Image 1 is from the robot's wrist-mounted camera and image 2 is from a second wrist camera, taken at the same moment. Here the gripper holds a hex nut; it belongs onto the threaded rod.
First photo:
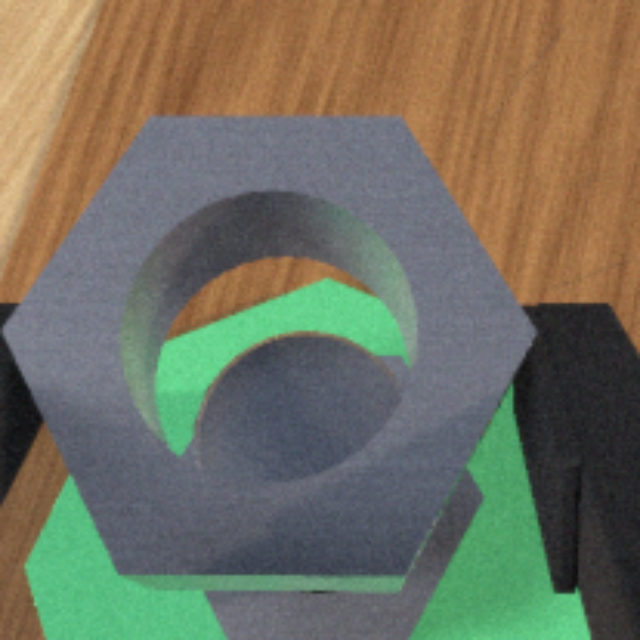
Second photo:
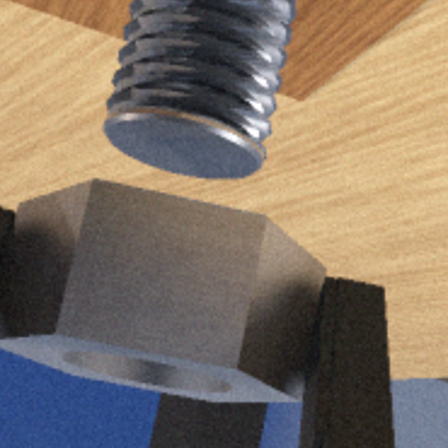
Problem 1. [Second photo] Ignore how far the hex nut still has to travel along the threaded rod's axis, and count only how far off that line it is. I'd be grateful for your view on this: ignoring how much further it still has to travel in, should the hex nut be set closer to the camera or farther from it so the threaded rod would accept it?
closer
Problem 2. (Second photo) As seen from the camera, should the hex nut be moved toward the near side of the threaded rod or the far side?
near
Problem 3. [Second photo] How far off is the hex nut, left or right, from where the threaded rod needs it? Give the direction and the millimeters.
1.7 mm right
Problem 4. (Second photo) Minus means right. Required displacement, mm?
1.7 mm
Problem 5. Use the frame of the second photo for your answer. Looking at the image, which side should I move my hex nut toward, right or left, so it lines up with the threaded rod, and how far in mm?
Left, 1.7 mm
